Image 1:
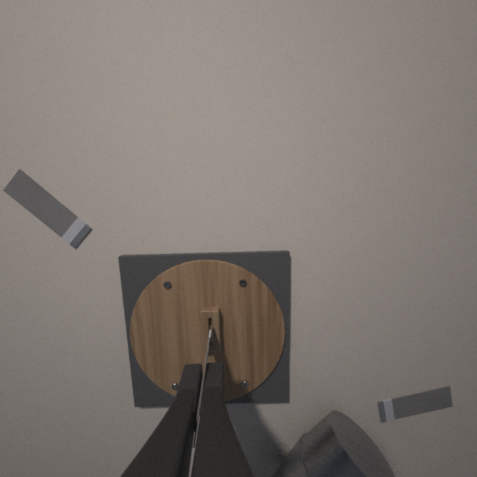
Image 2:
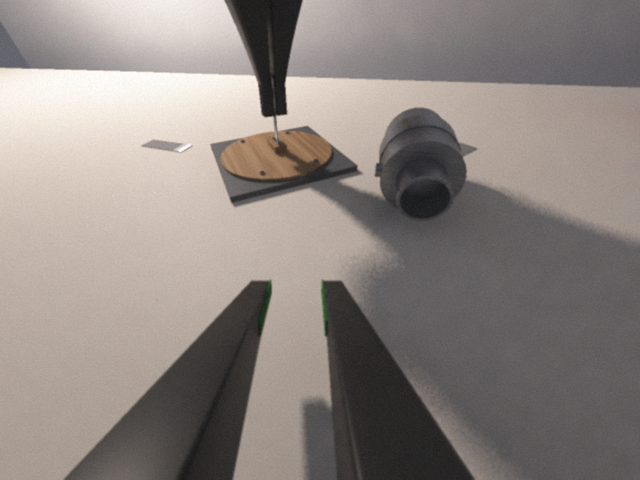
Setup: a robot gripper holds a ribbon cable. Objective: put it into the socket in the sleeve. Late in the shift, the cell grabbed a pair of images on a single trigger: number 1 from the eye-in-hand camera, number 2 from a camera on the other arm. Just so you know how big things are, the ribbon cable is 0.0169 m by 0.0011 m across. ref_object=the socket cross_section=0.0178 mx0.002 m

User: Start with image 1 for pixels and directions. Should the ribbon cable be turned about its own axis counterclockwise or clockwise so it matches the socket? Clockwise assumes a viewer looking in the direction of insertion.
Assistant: counterclockwise
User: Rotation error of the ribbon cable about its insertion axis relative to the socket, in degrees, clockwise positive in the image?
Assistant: +9
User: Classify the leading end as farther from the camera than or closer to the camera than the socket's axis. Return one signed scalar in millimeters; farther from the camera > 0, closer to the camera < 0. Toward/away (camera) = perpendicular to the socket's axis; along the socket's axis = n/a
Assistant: 2
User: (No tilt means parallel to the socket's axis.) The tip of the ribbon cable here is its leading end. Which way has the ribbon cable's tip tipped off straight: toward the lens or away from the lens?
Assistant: Toward the lens, by 9°.
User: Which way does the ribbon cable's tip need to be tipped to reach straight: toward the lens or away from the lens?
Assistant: Away from the lens, by 9°.
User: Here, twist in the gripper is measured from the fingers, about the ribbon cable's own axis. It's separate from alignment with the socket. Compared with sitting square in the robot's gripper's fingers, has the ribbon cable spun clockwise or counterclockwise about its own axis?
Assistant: clockwise
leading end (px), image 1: (209, 336)
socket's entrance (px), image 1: (210, 332)
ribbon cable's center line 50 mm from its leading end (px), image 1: (196, 426)
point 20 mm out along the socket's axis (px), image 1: (206, 353)
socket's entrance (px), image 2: (276, 140)
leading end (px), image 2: (276, 140)
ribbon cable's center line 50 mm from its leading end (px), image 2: (271, 78)
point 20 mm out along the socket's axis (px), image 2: (273, 117)
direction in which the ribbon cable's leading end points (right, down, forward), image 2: [-0.02, 0.64, 0.76]
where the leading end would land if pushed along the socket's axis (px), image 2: (276, 141)
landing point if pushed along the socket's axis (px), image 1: (210, 335)
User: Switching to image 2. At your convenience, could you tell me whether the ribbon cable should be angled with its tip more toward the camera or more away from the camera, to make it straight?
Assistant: Toward
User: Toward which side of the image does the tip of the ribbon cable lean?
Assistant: Left
